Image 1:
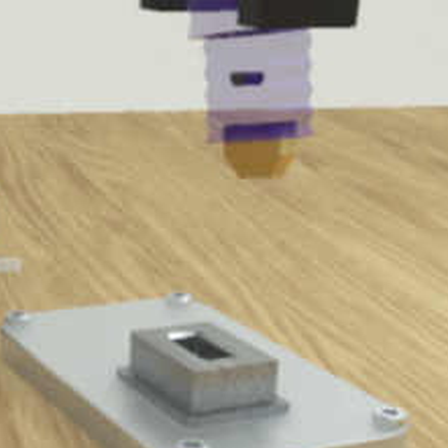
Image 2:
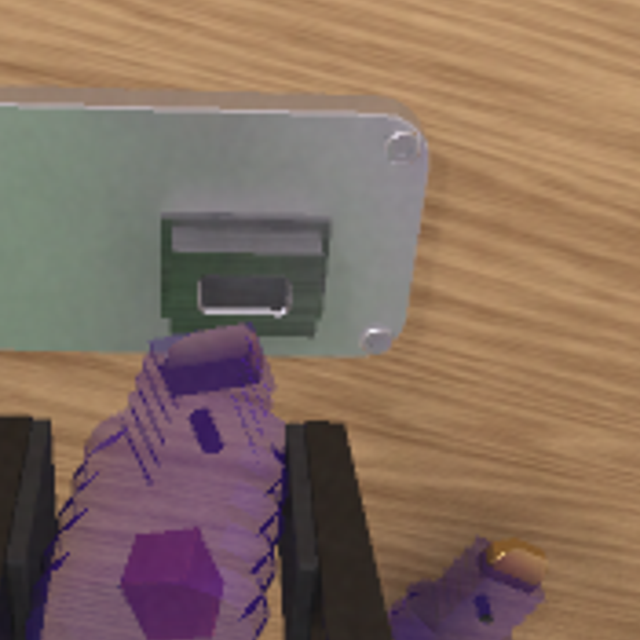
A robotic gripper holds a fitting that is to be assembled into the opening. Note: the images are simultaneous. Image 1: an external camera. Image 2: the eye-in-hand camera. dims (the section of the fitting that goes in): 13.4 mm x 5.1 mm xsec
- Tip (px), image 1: (260, 177)
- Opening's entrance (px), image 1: (202, 345)
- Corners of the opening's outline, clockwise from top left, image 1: (167, 335), (198, 331), (238, 355), (205, 359)
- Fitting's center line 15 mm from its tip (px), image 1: (258, 94)
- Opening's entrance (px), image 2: (244, 295)
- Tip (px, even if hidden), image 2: (221, 335)
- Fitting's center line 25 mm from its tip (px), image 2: (189, 448)
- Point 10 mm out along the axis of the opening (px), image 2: (246, 329)
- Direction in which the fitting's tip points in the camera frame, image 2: [0.16, -0.57, 0.80]
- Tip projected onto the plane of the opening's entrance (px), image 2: (220, 230)
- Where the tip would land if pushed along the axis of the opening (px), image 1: (249, 330)

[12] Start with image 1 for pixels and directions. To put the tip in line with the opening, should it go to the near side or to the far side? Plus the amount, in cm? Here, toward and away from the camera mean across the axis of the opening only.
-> 1.09 cm to the near side

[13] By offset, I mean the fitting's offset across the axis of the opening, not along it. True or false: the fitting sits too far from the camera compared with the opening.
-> True

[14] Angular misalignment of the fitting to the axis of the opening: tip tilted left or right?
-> Right

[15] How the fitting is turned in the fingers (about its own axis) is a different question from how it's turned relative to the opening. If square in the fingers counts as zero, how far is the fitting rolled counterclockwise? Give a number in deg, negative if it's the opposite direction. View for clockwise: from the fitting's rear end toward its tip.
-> 20.5

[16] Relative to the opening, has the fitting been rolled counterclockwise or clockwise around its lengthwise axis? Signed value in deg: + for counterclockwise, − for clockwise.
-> 20.4

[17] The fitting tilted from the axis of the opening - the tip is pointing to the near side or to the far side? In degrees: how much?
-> 8.2 degrees to the near side

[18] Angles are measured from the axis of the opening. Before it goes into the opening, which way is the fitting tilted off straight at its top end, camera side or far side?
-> Far side

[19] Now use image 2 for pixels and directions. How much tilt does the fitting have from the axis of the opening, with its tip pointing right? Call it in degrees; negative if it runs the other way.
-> 9.9

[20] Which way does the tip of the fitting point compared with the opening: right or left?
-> Right
